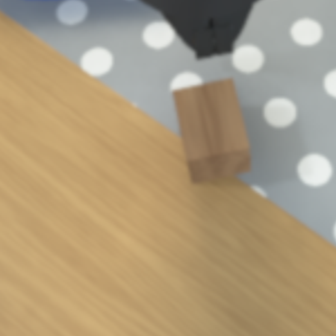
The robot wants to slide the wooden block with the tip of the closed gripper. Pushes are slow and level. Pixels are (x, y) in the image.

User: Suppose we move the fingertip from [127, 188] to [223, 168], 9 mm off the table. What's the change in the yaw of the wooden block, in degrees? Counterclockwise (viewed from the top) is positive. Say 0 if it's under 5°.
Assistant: 56
